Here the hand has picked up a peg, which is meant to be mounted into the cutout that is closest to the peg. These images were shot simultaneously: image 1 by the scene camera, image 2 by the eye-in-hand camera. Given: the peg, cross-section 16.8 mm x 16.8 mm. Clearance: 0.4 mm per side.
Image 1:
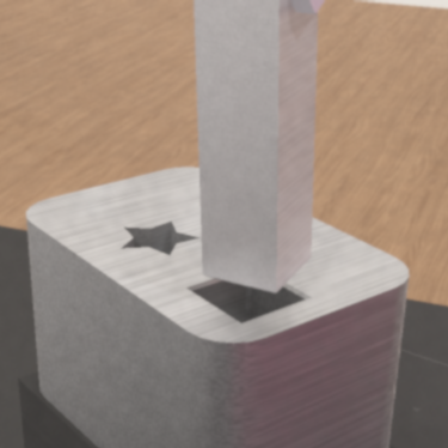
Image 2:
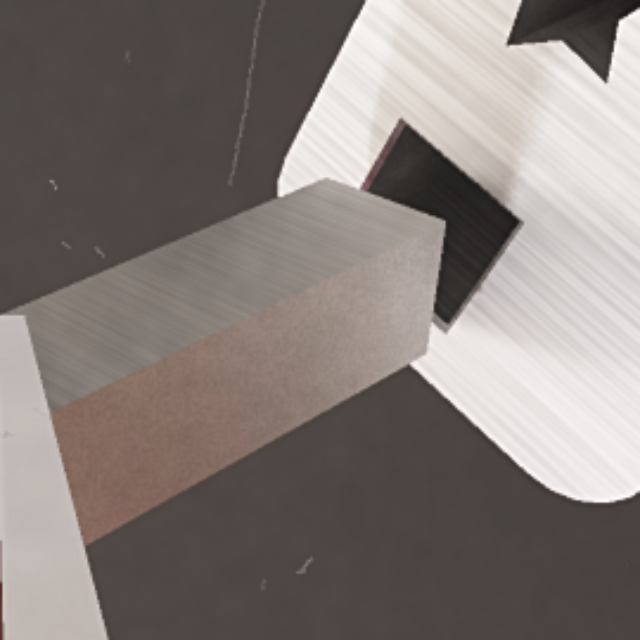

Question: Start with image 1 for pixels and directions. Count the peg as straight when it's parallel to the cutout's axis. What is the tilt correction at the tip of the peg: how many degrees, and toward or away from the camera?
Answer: 2° toward the camera
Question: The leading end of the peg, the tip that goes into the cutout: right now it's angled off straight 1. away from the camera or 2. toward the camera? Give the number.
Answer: 1
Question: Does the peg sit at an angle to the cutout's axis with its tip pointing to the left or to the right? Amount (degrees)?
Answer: right, 2 degrees
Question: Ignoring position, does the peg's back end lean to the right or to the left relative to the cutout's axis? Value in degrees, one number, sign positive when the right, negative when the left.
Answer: -2
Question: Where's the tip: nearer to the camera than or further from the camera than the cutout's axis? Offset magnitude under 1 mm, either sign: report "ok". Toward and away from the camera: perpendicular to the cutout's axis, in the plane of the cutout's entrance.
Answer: nearer
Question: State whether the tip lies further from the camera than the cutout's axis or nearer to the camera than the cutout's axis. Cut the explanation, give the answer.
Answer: nearer
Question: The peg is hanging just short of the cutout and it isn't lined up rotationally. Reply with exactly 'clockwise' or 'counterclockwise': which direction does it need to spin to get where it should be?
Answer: clockwise
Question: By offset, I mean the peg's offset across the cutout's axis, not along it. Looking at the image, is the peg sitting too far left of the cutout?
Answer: No
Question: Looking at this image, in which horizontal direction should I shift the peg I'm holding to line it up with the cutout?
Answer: To the left.
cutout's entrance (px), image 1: (248, 292)
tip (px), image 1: (257, 268)
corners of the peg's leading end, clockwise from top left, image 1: (206, 276), (241, 245), (307, 260), (275, 293)
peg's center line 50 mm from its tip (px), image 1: (257, 26)
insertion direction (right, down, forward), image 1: [-0.01, 0.89, 0.46]
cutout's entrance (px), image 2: (423, 228)
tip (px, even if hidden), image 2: (379, 263)
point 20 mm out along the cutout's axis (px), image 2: (321, 286)
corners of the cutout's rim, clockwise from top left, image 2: (402, 125), (516, 223), (444, 327), (340, 233)
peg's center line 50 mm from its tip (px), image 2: (65, 417)
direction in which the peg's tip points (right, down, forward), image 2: [0.73, -0.36, 0.58]
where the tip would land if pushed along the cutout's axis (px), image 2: (413, 244)
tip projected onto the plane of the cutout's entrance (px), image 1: (256, 297)
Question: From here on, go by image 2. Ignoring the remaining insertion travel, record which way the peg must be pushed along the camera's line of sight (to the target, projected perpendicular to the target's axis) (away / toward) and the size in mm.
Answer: Toward, 2.6 mm
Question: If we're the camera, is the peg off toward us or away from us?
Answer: away from us
